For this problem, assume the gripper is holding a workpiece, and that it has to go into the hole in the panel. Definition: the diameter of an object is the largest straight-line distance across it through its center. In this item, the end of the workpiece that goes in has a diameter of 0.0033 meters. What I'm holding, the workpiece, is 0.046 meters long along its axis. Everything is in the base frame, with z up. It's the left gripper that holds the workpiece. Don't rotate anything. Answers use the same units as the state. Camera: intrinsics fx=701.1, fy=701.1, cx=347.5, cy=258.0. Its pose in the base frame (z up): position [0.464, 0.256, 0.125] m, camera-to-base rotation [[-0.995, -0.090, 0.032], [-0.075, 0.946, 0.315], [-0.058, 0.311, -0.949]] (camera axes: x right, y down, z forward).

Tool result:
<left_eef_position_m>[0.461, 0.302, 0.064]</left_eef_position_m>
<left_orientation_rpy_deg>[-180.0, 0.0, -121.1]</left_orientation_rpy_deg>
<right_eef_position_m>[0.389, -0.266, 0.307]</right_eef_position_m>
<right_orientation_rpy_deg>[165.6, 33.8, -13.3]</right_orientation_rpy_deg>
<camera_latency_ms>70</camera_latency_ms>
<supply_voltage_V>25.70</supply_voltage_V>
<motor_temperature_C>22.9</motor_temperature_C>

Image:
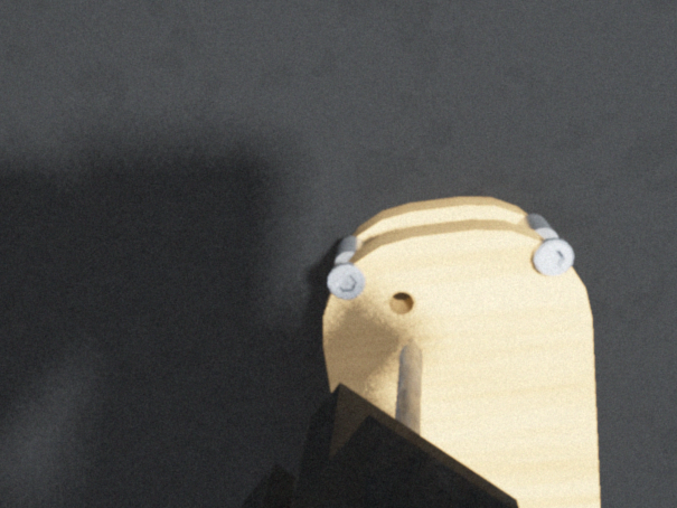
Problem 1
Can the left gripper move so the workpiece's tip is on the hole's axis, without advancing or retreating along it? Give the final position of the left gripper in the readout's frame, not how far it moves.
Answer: [0.463, 0.299, 0.064]

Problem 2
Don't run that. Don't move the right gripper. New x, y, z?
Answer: [0.389, -0.266, 0.307]
